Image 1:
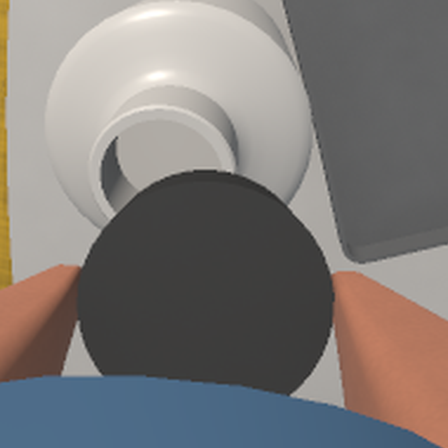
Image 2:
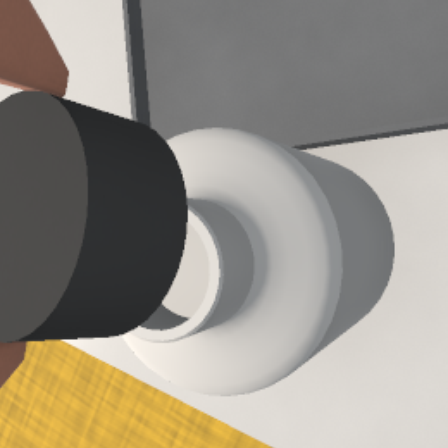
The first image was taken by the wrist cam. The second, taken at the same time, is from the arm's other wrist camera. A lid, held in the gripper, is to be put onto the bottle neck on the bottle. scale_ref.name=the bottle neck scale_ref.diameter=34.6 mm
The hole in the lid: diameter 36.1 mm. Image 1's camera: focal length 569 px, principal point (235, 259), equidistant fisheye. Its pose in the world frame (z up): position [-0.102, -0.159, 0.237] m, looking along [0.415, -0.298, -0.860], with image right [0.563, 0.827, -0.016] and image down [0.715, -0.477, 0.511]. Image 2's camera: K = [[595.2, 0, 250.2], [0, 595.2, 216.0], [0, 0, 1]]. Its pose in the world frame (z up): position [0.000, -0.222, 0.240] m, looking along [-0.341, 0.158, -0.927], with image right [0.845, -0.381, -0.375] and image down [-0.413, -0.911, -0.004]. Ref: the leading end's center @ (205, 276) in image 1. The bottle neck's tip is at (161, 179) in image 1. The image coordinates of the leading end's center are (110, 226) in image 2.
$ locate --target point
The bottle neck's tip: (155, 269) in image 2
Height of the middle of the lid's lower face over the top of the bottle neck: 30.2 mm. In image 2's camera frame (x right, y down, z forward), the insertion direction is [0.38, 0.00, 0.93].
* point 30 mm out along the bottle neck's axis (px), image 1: (139, 243)
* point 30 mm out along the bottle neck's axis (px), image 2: (71, 282)
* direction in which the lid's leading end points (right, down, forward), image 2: [0.61, 0.12, 0.78]
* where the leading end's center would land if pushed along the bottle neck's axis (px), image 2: (188, 225)
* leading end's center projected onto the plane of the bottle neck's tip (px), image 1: (213, 206)
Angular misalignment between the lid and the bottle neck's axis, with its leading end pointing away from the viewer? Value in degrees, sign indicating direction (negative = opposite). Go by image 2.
-15
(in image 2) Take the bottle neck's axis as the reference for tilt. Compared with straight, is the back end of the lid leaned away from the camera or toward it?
Away from the camera
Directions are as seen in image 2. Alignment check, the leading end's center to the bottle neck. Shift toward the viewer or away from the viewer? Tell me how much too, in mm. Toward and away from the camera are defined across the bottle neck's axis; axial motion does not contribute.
9.7 mm away
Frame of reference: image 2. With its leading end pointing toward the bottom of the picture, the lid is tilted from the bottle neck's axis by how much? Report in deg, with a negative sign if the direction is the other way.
8
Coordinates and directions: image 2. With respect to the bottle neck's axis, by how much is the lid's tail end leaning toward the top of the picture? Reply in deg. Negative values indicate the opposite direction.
8
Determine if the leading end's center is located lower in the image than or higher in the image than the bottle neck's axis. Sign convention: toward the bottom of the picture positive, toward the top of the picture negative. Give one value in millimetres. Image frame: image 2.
-9.6
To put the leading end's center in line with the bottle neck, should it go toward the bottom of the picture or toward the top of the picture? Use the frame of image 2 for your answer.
down
